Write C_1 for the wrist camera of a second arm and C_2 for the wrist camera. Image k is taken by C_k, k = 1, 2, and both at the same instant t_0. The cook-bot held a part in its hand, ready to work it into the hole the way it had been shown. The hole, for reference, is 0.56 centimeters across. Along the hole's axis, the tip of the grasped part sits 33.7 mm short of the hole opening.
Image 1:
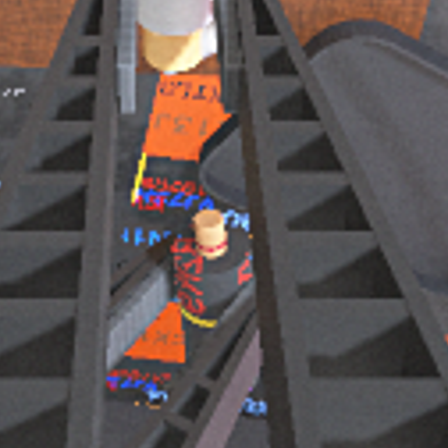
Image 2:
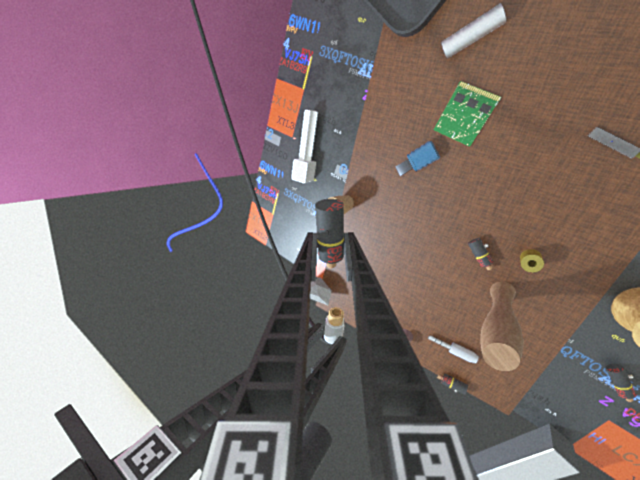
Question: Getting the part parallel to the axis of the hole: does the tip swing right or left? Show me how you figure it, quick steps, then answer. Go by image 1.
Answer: Tip at (208, 218)
20 mm back along its center line: (216, 303)
If it were straight, that would be at (205, 301)
The difference has a component of 11.6 px right
At about 5.37 px/mm, that's 11.6 / 5.37 = 2.2 mm
Its rear end leans asin(2.2 / 20) = 6° that way, so its tip points left
So: Right
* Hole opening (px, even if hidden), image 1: (172, 57)
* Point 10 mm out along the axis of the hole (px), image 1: (171, 108)
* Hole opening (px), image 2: (336, 312)
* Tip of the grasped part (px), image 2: (331, 265)
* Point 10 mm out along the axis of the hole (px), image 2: (338, 300)
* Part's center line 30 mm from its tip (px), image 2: (329, 217)
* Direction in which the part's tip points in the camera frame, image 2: [0.05, 0.83, 0.56]
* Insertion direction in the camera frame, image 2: [-0.06, 0.81, 0.58]
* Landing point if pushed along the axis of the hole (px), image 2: (327, 307)
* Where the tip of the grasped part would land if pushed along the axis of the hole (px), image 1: (215, 58)
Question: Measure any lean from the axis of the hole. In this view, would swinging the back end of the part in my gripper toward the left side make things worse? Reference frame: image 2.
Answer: Yes
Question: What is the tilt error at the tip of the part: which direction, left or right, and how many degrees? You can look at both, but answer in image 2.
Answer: Right, 6°
